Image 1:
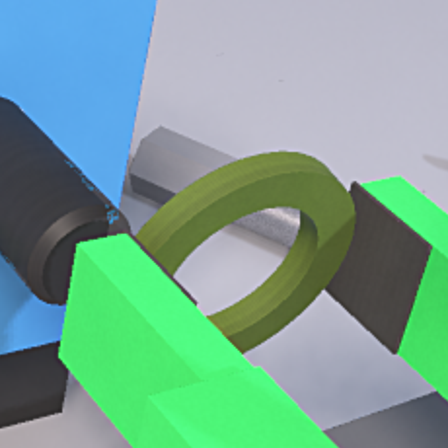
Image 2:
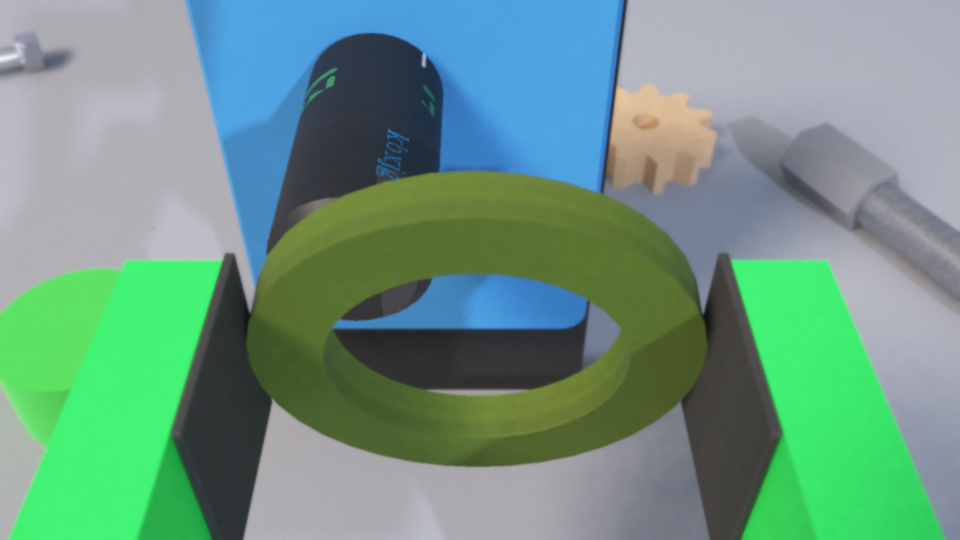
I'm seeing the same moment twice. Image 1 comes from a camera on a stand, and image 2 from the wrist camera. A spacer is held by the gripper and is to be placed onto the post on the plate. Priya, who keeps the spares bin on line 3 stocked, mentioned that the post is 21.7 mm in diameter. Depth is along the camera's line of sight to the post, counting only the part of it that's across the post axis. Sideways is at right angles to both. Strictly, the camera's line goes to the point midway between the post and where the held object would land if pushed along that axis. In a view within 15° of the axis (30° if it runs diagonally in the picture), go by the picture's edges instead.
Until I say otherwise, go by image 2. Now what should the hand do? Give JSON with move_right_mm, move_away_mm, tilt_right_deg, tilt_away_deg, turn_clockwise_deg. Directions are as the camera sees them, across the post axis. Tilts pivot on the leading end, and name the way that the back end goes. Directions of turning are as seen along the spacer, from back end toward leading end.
{"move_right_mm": -15.1, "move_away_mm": 11.2, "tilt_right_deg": -1, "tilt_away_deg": -8, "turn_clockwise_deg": 0}
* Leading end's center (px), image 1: (223,255)
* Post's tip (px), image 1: (85,262)
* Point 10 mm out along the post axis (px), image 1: (113,293)
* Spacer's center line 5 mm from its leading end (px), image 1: (238,274)
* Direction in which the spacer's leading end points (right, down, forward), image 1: [-0.44, -0.68, 0.58]
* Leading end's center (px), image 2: (476,321)
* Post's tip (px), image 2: (349,273)
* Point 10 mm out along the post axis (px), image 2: (340,331)
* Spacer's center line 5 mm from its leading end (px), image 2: (476,361)
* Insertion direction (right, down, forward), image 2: [0.00, -0.69, 0.73]
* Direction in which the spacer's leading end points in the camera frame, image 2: [0.00, -0.79, 0.62]
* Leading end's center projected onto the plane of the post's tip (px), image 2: (476,216)
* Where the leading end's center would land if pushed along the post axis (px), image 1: (170,202)
